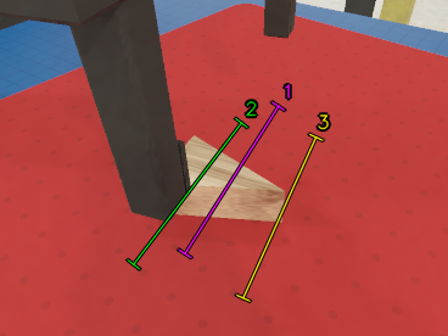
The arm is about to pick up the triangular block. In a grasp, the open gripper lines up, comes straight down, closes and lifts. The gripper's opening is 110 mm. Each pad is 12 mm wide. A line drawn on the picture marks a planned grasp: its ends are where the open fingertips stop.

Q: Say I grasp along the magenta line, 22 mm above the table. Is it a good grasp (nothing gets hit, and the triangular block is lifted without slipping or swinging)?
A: No.
